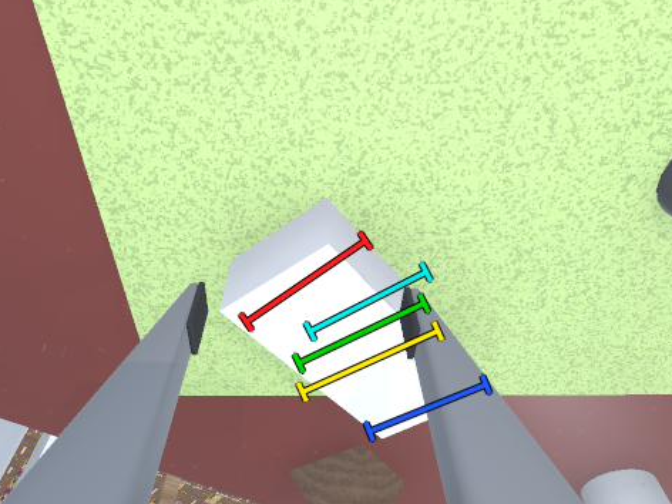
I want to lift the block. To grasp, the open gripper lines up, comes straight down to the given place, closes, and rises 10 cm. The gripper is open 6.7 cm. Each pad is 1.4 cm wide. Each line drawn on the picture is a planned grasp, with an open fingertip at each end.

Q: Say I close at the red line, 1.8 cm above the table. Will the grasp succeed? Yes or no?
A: Yes
